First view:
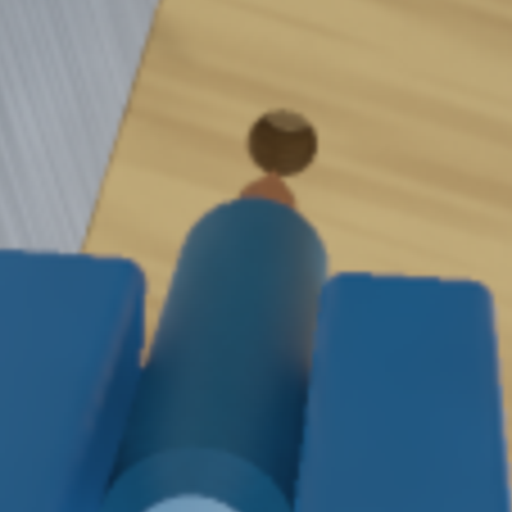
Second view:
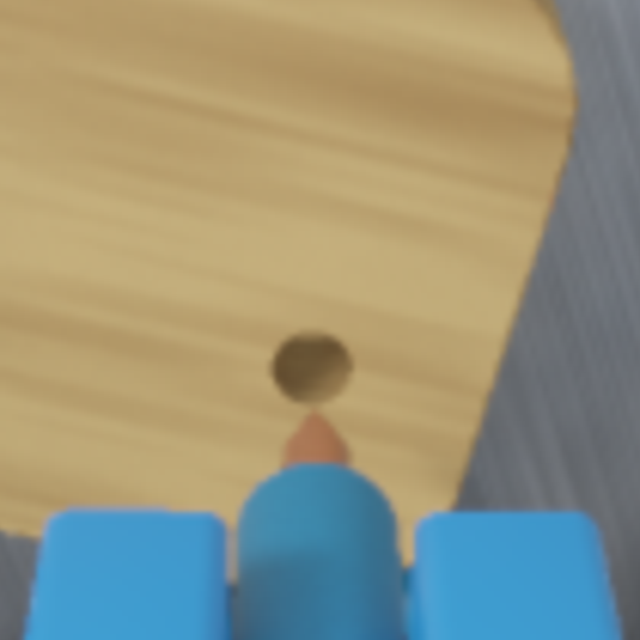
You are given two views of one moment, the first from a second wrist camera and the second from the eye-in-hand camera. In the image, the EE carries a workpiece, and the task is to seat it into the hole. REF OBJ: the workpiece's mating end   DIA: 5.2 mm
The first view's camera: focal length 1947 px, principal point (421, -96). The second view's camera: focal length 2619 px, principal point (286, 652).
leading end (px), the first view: (273, 175)
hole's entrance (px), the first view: (282, 143)
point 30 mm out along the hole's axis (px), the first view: (255, 274)
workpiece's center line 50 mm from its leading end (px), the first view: (214, 454)
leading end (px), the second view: (315, 413)
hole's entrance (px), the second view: (312, 368)
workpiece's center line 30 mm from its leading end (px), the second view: (318, 599)
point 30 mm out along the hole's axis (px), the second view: (314, 540)
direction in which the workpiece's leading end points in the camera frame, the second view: [0.00, -0.51, 0.86]
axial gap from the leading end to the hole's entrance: 9 mm
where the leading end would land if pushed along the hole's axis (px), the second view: (314, 369)
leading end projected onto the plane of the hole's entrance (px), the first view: (280, 142)
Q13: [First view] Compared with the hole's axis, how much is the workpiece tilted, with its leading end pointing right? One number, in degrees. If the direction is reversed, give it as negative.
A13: 0
